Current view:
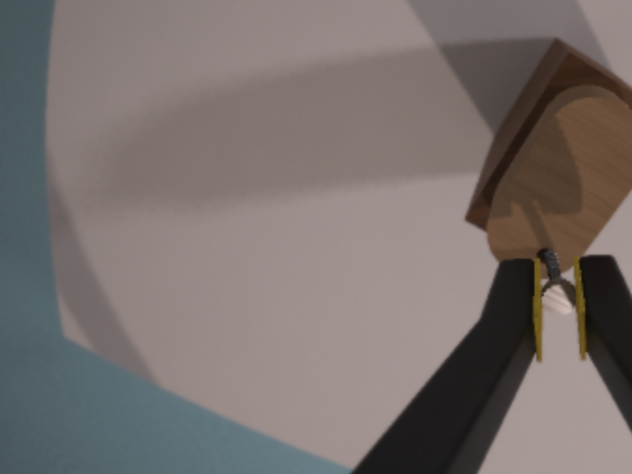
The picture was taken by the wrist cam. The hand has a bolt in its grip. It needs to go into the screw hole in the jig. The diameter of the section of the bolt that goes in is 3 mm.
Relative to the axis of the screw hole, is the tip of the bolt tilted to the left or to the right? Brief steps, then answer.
Tip at (550, 255)
20 mm back along its center line: (559, 300)
If it were straight, that would be at (551, 300)
The difference has a component of 7.8 px to the right
At about 5.1 px/mm, that's 7.8 / 5.1 = 1.5 mm
Its back end leans asin(1.5 / 20) = 4° that way, so its tip points to the left
Answer: Left
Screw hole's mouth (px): (545, 256)
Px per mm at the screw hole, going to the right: 4.3
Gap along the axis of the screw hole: 1.4 mm
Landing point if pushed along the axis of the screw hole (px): (550, 252)
